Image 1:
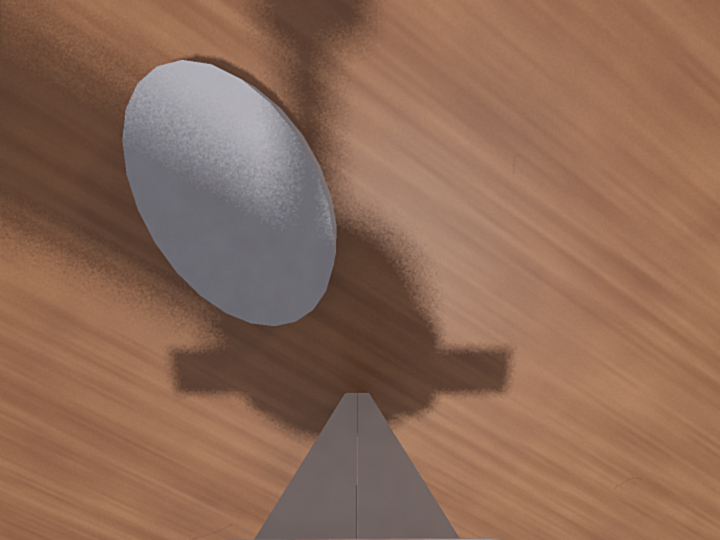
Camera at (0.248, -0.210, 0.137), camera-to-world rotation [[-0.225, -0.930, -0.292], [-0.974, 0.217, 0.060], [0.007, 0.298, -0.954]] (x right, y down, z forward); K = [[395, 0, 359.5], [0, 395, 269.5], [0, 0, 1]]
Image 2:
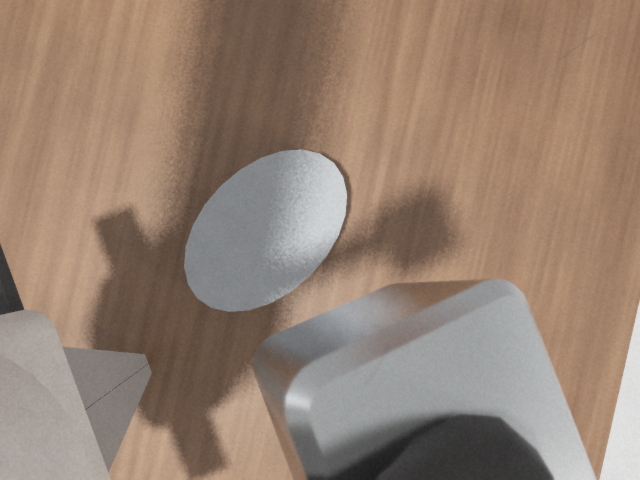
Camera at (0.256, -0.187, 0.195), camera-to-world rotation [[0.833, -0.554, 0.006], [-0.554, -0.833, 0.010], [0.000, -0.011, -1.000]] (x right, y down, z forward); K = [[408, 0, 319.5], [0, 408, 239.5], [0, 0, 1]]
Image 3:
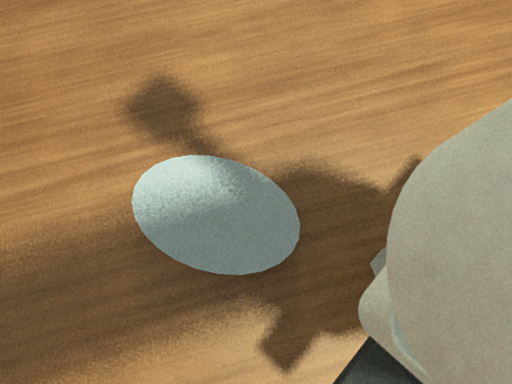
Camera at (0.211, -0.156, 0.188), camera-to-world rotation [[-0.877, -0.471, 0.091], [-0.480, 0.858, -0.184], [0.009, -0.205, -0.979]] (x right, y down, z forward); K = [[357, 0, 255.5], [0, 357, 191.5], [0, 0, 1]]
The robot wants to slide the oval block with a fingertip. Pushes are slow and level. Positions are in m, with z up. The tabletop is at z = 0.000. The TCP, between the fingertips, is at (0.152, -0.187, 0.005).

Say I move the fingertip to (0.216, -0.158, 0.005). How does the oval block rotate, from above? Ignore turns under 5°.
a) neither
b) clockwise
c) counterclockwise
b
